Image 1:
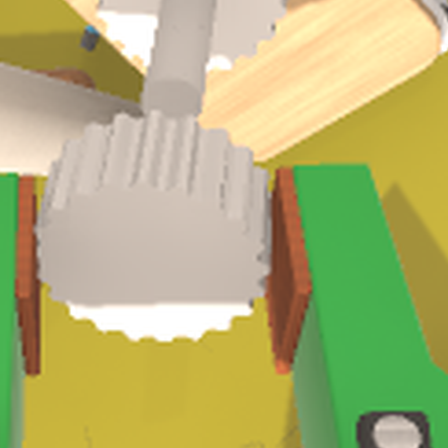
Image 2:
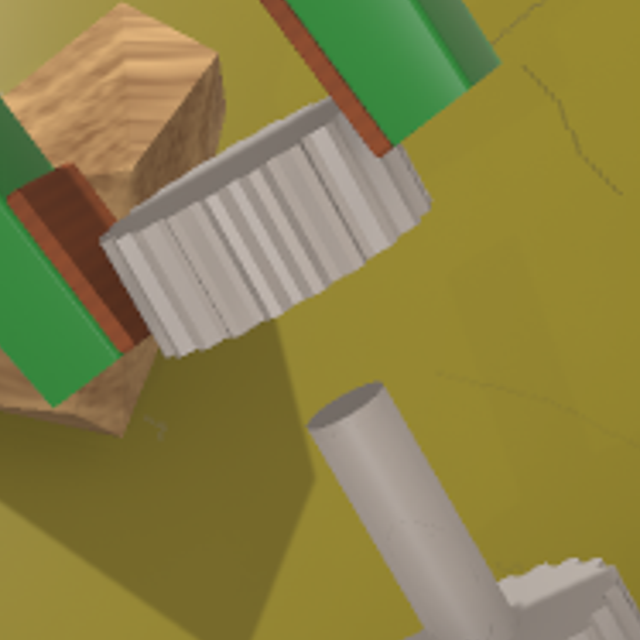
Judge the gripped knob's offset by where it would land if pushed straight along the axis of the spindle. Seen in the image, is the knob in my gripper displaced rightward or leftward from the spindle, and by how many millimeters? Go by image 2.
Rightward, 2.3 mm
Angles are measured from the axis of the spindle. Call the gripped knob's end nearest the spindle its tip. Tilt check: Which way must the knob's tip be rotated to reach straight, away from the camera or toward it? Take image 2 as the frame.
The tip must be rotated 2.6° away from the camera.
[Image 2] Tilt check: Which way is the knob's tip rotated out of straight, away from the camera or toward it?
The tip is rotated 2.6° toward the camera.
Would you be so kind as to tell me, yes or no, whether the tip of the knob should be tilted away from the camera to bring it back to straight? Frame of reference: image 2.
Yes
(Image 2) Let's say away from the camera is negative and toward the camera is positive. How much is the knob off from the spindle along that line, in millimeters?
-6.7 mm
